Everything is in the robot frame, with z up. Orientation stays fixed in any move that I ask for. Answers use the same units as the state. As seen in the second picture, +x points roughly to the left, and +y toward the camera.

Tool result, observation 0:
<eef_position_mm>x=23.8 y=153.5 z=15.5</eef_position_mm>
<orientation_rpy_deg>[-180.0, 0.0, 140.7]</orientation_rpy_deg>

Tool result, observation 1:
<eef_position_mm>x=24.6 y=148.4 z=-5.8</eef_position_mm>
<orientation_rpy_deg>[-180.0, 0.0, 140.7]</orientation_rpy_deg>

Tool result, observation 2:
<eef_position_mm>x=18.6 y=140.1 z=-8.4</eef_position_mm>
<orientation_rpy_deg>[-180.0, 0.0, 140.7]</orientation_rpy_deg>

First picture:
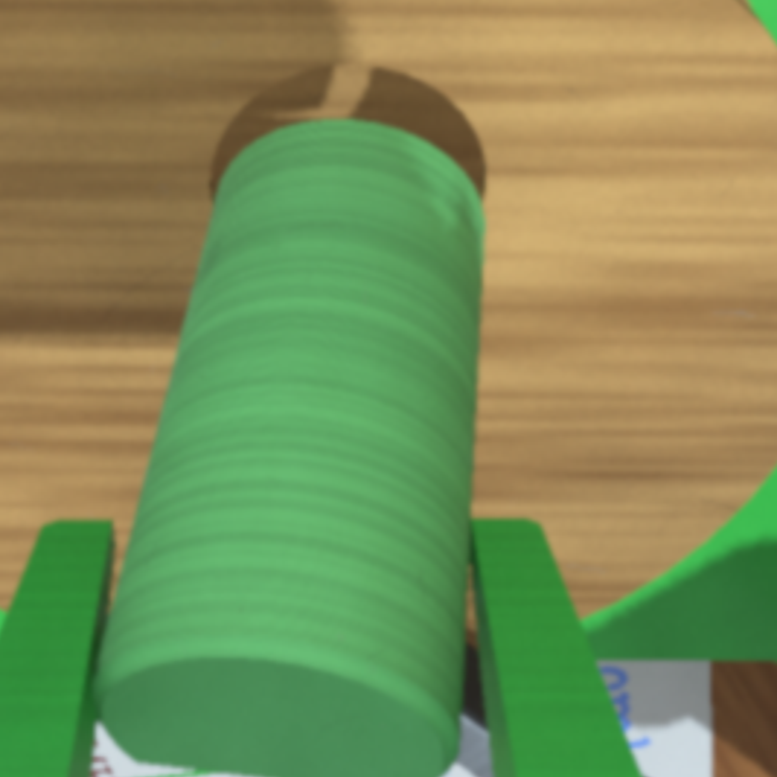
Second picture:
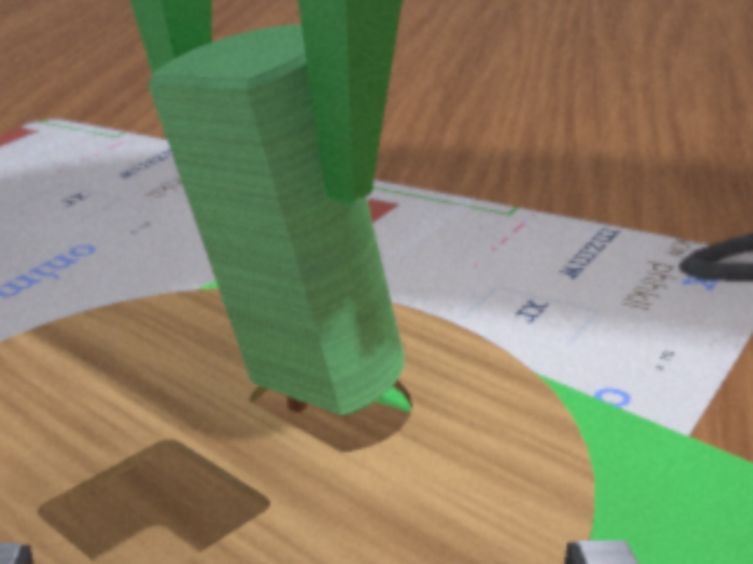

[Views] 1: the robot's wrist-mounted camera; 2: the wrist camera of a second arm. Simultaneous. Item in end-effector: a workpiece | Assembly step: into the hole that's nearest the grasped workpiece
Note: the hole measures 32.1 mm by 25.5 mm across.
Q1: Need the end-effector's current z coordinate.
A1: -8.4 mm

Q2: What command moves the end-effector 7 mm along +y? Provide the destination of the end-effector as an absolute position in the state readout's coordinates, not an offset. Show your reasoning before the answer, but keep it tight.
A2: Now at x=18.6 y=140.1 z=-8.4
Move by x=0.0 y=7.0 z=0.0
x: 18.6 + 0.0 = 18.6
y: 140.1 + 7.0 = 147.1
z: -8.4 + 0.0 = -8.4
=> x=18.6 y=147.1 z=-8.4

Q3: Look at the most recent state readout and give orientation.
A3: [-180.0, 0.0, 140.7]
